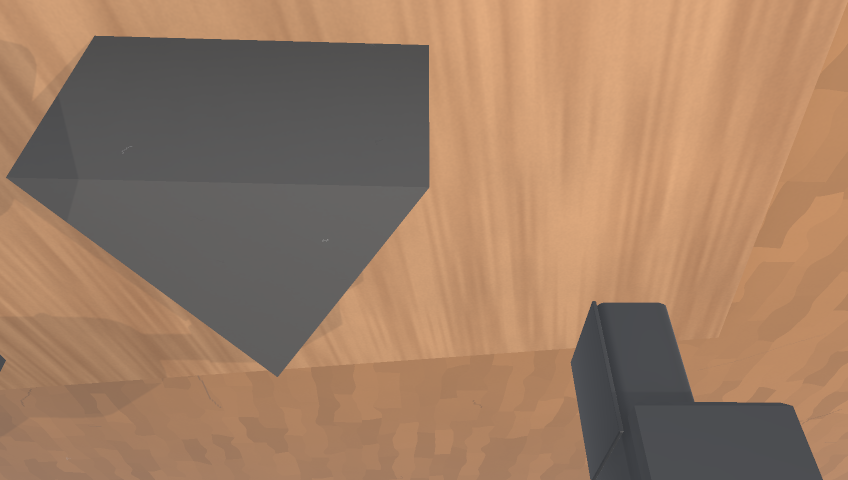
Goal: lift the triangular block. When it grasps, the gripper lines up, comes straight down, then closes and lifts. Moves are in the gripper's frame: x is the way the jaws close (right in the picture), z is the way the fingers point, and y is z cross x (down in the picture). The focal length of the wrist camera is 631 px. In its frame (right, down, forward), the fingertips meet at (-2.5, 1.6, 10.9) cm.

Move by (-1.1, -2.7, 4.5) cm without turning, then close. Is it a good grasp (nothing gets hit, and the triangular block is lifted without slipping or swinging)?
Yes.
